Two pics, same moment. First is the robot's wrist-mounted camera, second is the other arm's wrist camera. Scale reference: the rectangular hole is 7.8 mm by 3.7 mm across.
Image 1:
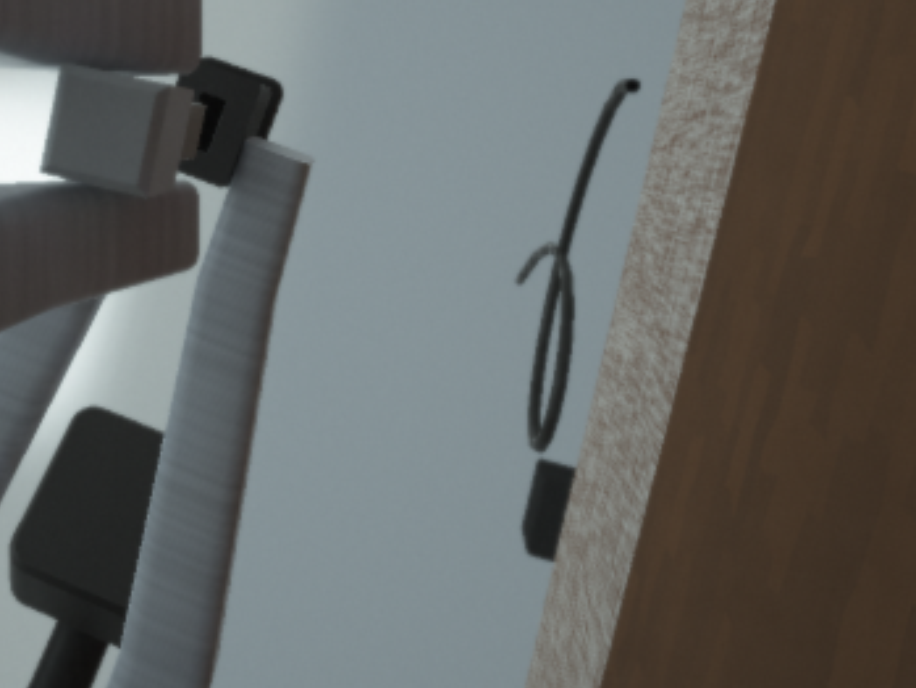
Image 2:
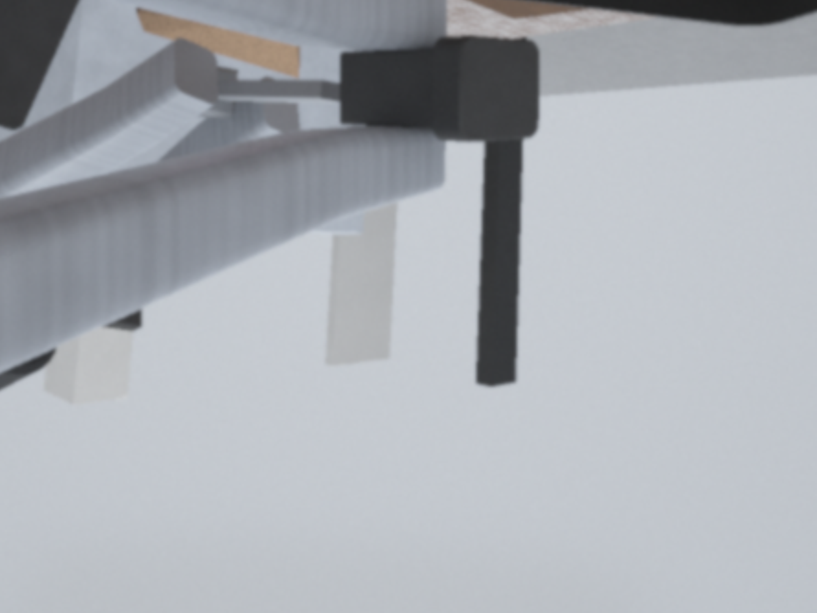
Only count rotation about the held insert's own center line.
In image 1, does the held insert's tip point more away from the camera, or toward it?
away
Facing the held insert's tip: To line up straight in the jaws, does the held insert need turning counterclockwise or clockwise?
clockwise
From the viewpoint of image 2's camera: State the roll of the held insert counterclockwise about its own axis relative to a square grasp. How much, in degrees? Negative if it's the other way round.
11.3
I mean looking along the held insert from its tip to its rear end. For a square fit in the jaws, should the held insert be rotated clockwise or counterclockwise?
clockwise
